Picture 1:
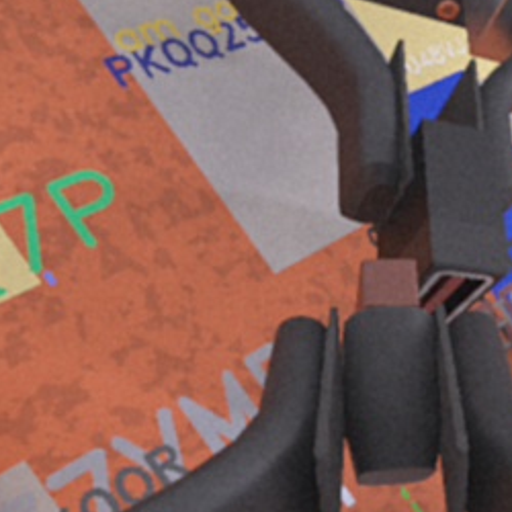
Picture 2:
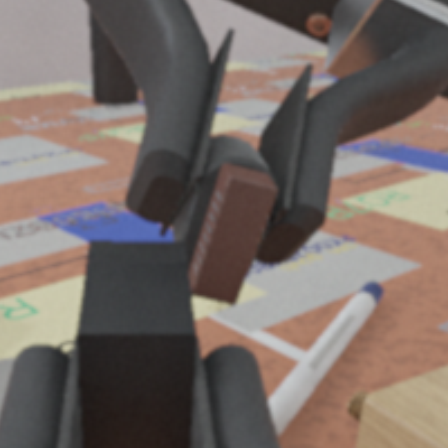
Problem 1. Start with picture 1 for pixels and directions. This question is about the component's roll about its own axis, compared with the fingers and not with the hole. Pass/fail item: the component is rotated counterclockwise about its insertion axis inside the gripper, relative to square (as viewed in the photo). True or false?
False

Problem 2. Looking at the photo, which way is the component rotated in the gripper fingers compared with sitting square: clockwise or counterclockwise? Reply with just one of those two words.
clockwise

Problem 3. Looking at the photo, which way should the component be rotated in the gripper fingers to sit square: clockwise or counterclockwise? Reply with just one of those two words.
counterclockwise

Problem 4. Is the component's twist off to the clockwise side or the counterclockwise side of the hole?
counterclockwise

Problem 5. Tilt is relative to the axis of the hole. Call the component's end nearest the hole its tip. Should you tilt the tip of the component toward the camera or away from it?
away

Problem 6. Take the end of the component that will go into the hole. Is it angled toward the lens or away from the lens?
Toward the lens

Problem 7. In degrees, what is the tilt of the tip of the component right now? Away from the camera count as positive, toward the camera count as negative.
-2°

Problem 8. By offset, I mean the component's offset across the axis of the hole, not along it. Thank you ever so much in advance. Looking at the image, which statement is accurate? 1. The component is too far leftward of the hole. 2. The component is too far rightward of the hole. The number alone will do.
1

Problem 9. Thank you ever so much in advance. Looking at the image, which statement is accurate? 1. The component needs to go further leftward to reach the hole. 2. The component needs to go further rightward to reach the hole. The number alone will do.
2

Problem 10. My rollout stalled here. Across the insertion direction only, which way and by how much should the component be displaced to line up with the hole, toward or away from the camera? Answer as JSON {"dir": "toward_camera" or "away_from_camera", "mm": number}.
{"dir": "away_from_camera", "mm": 13}

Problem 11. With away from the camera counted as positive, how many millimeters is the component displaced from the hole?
-13 mm

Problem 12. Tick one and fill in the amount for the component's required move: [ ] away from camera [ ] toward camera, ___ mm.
Away from camera, 13 mm
